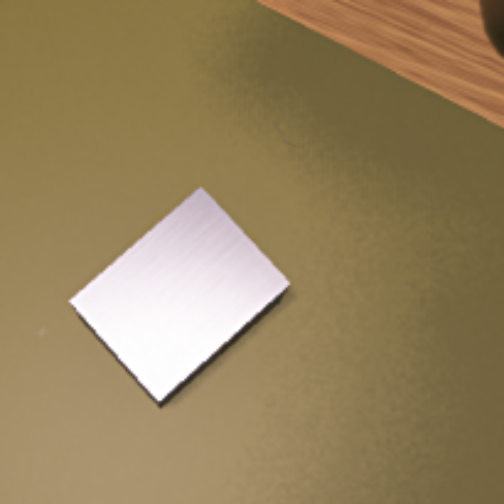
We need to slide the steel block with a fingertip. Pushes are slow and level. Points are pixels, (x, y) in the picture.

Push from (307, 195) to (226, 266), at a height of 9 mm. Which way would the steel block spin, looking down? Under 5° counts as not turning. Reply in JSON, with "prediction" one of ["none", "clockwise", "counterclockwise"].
{"prediction": "none"}
